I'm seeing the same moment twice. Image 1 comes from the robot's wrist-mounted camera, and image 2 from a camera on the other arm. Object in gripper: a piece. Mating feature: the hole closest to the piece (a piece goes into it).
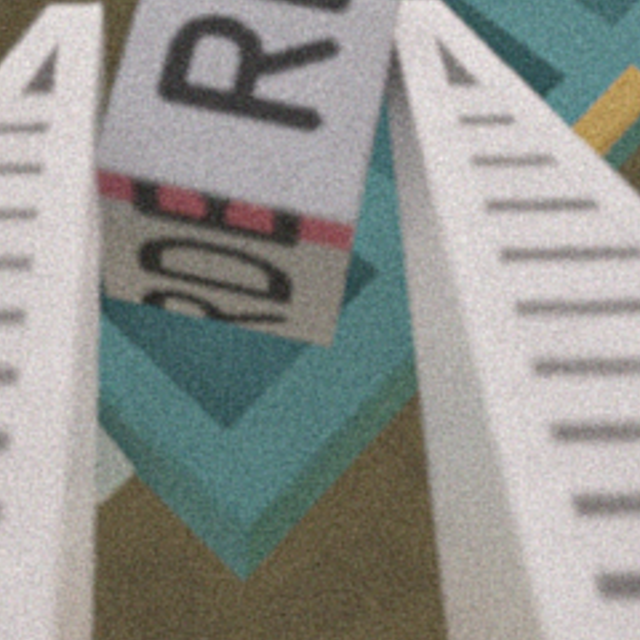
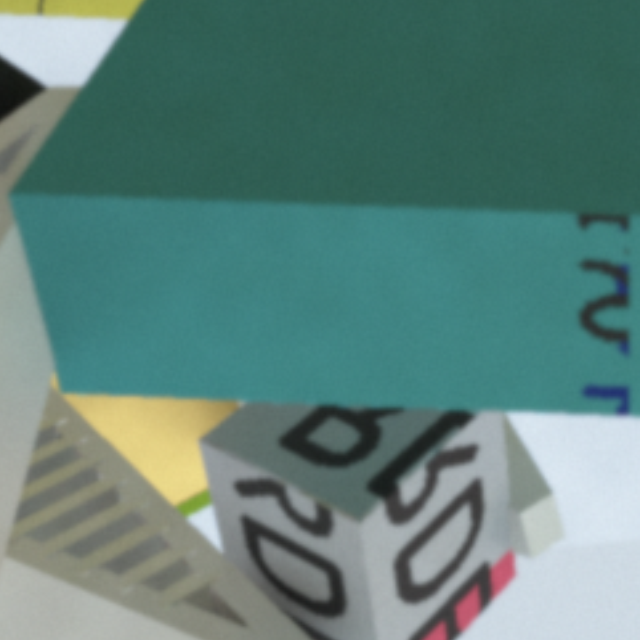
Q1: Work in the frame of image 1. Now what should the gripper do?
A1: Roll the piece 30° clockwise, as seen from its rear end. Shift the piece 1 mm left and 1 mm to the far side. Then slide it straight in.

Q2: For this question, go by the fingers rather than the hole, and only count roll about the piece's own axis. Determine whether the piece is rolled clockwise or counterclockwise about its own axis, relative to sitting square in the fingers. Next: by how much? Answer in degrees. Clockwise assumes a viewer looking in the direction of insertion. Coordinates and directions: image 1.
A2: clockwise, 15°
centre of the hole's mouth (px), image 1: (221, 275)
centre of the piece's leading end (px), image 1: (242, 219)
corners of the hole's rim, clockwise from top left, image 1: (63, 278), (217, 132), (379, 271), (226, 432)
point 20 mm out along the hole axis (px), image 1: (224, 170)
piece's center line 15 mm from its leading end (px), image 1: (248, 120)
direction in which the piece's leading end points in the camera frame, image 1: [0.02, 0.53, 0.85]
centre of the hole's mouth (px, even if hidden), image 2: (325, 280)
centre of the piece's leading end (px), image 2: (351, 414)
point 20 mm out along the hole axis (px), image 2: (353, 486)
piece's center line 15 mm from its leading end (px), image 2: (372, 555)
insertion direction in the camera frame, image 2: [0.01, -0.84, -0.54]
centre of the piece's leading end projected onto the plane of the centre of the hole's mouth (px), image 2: (331, 263)
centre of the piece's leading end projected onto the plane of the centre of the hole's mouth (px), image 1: (238, 290)

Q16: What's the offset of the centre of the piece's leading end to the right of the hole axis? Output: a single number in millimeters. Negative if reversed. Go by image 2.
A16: +1

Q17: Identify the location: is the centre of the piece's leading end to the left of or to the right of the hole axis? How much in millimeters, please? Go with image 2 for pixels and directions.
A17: right, 1 mm
